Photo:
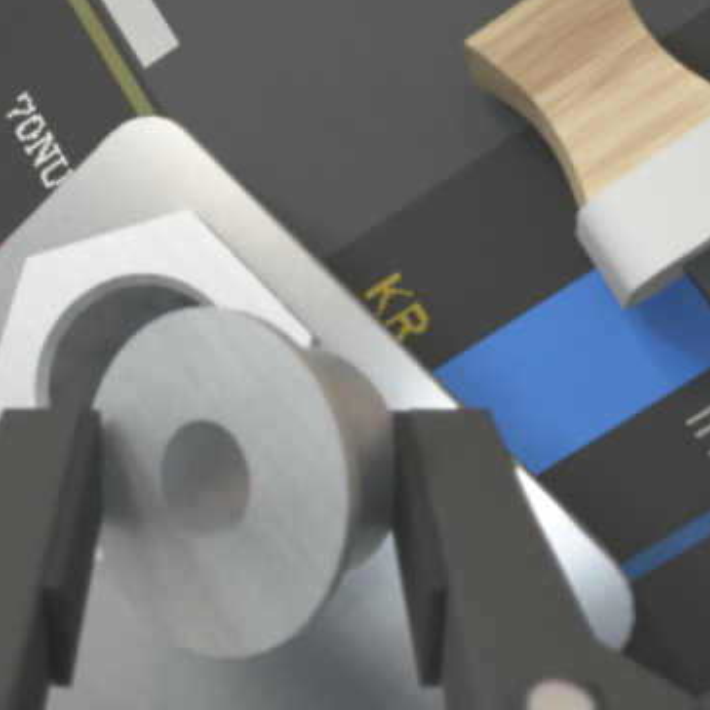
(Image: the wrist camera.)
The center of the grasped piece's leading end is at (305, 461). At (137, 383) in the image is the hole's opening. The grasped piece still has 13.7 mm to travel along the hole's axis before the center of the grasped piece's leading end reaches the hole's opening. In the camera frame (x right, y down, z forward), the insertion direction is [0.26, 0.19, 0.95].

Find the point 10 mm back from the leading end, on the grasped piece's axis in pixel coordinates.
(251, 470)
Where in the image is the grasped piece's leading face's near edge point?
(403, 488)
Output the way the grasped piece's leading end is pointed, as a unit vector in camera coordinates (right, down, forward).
[0.62, 0.04, 0.78]
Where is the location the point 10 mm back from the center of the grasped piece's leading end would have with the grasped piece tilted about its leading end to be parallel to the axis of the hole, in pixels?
(285, 460)
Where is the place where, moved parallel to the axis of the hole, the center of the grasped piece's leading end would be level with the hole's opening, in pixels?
(327, 462)
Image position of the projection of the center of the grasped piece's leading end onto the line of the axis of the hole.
(98, 374)
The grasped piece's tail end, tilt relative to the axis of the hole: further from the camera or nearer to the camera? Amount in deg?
Further, 23 degrees
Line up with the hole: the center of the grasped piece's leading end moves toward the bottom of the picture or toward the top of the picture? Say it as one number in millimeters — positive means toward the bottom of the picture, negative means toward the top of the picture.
-6
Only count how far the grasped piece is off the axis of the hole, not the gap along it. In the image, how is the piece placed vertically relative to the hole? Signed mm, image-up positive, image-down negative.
-6 mm
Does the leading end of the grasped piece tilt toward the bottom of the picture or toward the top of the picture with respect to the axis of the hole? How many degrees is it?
Up, 10 degrees
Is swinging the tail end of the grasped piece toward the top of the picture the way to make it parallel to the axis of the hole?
Yes
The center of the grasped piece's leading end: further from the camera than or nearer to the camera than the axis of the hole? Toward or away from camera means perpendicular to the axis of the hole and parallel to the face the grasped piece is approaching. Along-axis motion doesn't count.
Nearer
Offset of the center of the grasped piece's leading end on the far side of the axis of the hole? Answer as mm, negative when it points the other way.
-27
